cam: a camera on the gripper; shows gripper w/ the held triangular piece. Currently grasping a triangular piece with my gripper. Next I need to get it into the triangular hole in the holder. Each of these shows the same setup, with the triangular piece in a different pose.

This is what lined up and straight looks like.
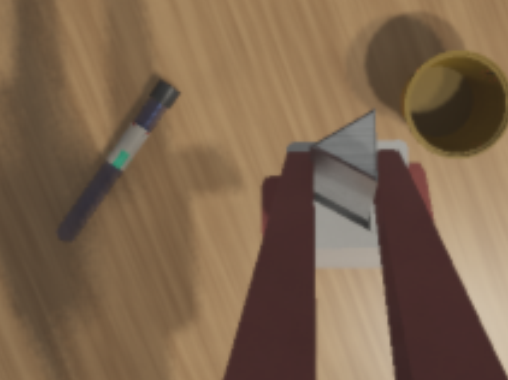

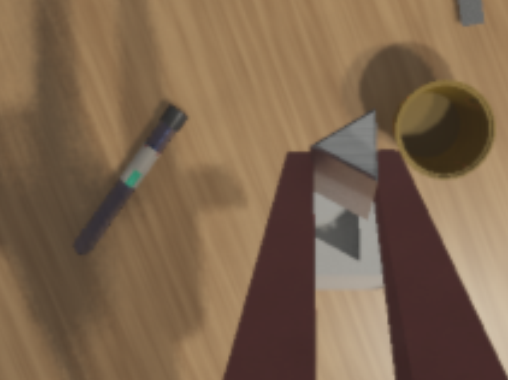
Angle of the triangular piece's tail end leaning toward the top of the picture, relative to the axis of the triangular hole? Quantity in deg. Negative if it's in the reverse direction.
0
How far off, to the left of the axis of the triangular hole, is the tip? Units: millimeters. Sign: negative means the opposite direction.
-0.3
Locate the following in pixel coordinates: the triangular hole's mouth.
[340, 230]
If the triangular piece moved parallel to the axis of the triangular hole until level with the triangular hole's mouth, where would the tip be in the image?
[342, 230]
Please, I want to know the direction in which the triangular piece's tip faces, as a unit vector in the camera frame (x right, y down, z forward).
[0.08, 0.23, 0.97]

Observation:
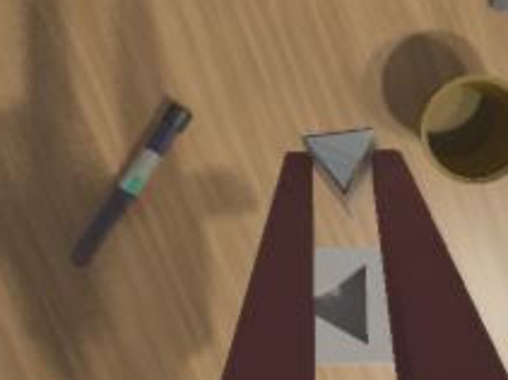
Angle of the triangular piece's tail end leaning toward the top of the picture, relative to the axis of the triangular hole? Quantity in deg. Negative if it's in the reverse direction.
-2
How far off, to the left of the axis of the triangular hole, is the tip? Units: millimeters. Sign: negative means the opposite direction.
-1.3
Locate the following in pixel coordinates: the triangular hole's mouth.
[343, 304]
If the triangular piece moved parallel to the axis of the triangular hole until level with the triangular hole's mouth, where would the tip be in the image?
[348, 184]
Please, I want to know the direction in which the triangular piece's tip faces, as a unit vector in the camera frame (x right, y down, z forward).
[0.15, 0.15, 0.98]

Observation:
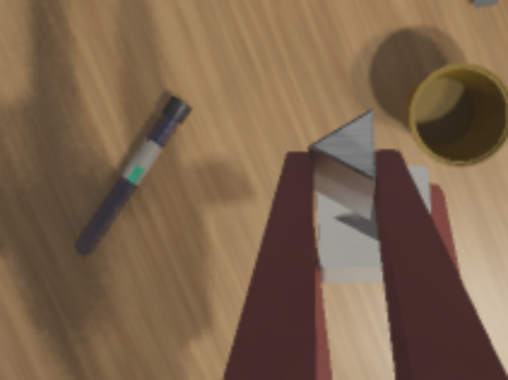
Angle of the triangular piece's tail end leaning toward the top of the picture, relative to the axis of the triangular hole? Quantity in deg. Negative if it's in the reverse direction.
0
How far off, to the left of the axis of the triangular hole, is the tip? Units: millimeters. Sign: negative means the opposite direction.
5.0
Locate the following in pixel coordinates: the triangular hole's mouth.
[374, 216]
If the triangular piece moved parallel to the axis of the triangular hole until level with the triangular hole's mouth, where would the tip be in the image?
[347, 211]
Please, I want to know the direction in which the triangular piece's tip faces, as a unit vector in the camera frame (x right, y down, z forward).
[0.11, 0.23, 0.97]

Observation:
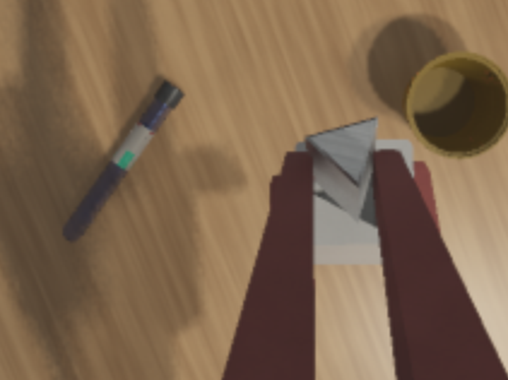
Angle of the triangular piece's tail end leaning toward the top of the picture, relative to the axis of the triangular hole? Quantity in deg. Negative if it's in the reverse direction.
-1
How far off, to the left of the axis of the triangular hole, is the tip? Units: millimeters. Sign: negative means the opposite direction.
1.3
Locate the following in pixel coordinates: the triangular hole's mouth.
[354, 191]
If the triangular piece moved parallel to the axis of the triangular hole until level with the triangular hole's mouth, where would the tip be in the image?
[346, 198]
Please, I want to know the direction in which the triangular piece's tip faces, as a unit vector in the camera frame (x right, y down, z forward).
[0.12, 0.21, 0.97]

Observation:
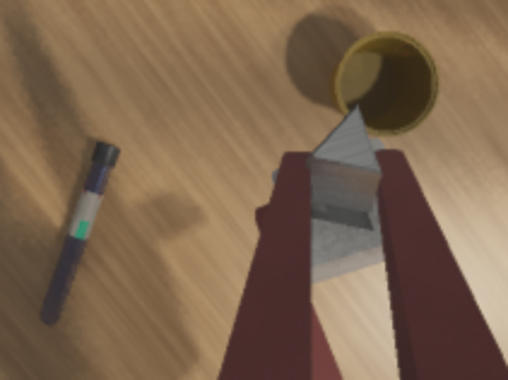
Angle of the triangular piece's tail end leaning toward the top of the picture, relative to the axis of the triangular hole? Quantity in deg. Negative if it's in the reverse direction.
0
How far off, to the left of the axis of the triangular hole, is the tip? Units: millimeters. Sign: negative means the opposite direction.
-0.1
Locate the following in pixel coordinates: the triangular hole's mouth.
[341, 202]
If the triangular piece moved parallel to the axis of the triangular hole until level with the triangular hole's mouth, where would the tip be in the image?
[342, 200]
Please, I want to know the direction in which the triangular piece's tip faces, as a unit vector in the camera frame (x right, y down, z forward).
[0.08, 0.22, 0.97]

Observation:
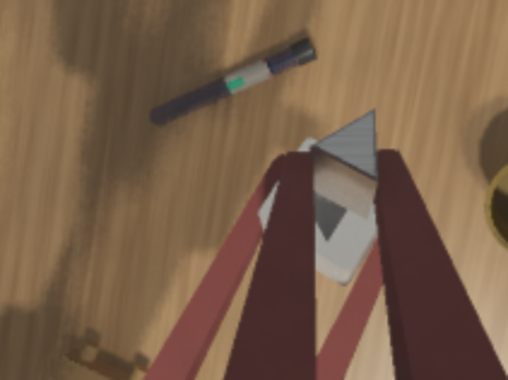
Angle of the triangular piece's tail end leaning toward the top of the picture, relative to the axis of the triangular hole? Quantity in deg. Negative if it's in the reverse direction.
0
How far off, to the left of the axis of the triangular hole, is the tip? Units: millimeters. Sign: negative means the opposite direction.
-3.1
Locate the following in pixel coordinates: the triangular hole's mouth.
[328, 203]
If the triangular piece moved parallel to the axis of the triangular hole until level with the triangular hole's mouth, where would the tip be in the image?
[344, 215]
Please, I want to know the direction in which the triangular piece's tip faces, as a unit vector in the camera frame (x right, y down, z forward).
[0.08, 0.22, 0.97]

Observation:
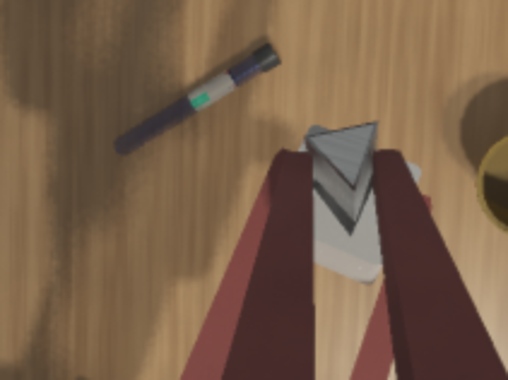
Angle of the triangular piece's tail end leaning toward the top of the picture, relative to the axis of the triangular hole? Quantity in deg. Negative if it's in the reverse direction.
-3
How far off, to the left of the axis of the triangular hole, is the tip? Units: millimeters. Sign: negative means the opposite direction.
-0.3
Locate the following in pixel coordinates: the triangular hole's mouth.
[345, 193]
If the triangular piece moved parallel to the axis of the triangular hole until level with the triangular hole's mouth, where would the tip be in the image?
[347, 190]
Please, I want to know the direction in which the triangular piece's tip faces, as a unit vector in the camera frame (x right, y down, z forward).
[0.12, 0.19, 0.97]
